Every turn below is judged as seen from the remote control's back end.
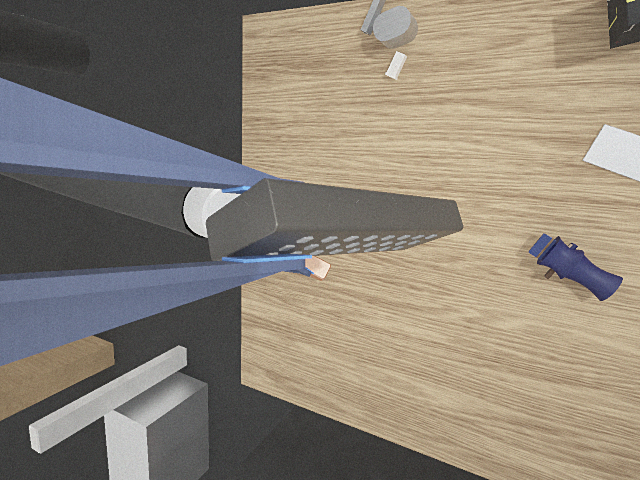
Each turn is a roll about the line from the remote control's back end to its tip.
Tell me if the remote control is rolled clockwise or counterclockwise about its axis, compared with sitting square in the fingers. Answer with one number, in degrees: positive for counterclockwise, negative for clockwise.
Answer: 18
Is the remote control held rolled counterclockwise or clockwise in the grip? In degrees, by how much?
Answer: 18° counterclockwise
